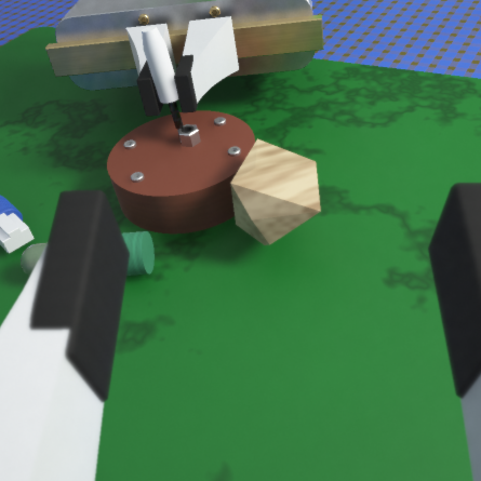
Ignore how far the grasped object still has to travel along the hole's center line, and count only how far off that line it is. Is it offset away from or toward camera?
Away
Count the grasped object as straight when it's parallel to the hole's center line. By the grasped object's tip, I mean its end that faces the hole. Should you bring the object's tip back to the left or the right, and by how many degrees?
The left, 3°
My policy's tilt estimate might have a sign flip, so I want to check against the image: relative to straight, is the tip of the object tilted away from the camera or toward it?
The tip is tilted toward the camera.
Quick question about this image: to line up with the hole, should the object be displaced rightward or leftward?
It should be displaced rightward.
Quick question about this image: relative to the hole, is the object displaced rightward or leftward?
It's displaced leftward.
